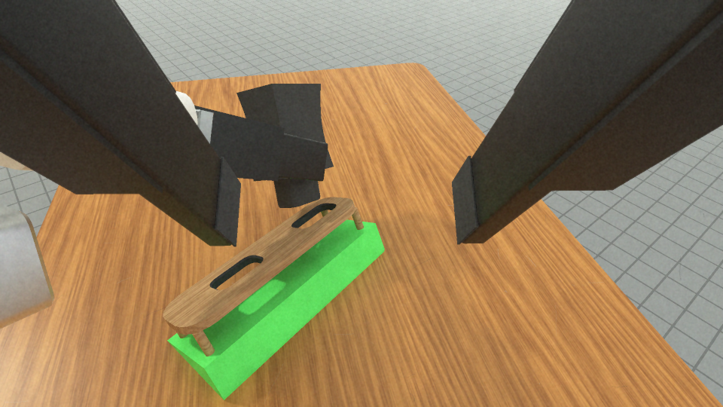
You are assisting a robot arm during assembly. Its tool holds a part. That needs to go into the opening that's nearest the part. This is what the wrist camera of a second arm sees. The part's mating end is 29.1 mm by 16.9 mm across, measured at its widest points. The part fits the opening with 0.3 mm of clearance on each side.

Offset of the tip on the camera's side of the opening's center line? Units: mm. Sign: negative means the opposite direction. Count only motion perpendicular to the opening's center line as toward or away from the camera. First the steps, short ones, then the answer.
Tip at (300, 203), opening at (314, 215)
Gap along the axis ≈ 10.3 mm
Pushed straight in, it lands at (305, 216)
Its miss has a component of 2.0 px away from the camera
Scale that way ≈ 0.56 px/mm
Offset = 2.0 / 0.56 = 3.6 mm
Answer: -3.6
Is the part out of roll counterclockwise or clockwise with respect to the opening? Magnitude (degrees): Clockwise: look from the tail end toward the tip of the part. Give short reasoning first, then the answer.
Across its tip, its midline runs from (291, 203) to (309, 202)
Matched to the opening, that would run from (292, 202) to (307, 203)
So it's rolled about 12° counterclockwise
Answer: 12° counterclockwise
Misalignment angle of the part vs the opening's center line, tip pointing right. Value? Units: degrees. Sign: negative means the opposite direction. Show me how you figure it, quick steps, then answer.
Tip at (300, 203)
50 mm back along its center line: (286, 125)
If it were straight, that would be at (269, 131)
The difference has a component of 17.9 px right
At about 1.62 px/mm, that's 17.9 / 1.62 = 11.0 mm
Its tail end leans asin(11.0 / 50) = 13° that way, so its tip points left
Answer: -13
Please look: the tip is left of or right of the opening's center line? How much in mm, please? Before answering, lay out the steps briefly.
Tip at (300, 203), opening at (314, 215)
Gap along the axis ≈ 10.3 mm
Pushed straight in, it lands at (305, 216)
Its miss has a component of 8.1 px left
Scale that way ≈ 1.53 px/mm
Offset = 8.1 / 1.53 = 5.3 mm
Answer: 5.3 mm left
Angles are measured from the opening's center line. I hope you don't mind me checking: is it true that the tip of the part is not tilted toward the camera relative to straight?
No
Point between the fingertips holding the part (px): (294, 158)
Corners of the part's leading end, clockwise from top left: (276, 208), (304, 198), (322, 198), (295, 207)
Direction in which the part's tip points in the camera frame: [0.15, 0.97, 0.18]
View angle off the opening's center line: 68°
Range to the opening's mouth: 28.0 cm
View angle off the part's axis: 81°
